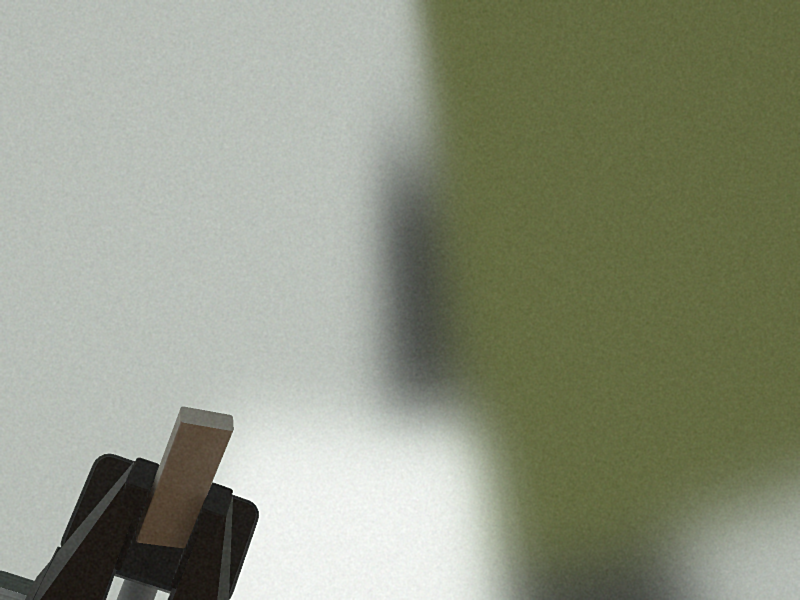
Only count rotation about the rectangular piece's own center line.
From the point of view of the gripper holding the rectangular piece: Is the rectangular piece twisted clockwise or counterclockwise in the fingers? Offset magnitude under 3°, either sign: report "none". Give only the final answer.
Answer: clockwise
